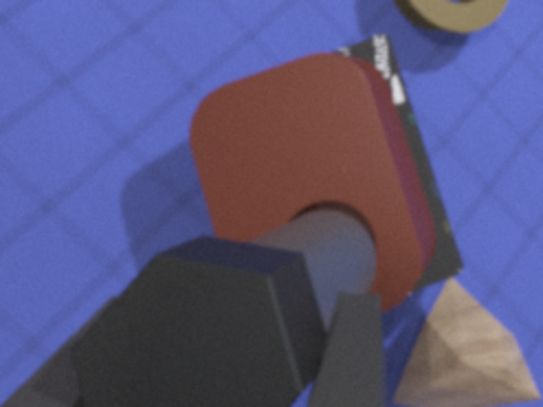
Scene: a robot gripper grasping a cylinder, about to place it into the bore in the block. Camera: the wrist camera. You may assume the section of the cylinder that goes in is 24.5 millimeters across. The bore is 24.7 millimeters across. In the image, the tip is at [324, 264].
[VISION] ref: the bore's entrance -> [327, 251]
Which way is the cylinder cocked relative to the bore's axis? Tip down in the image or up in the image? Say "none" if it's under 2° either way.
none
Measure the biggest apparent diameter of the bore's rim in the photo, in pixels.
105
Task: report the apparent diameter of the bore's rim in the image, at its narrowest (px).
98
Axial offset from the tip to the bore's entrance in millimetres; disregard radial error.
16.9 mm
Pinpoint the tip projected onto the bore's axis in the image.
[308, 264]
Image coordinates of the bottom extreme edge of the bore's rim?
[324, 304]
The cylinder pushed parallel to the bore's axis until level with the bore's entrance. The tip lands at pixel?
[341, 251]
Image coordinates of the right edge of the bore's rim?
[376, 251]
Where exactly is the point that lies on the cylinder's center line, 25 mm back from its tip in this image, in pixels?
[292, 288]
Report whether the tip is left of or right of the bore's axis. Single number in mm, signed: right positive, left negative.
3.5
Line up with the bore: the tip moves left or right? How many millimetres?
3.5 mm left
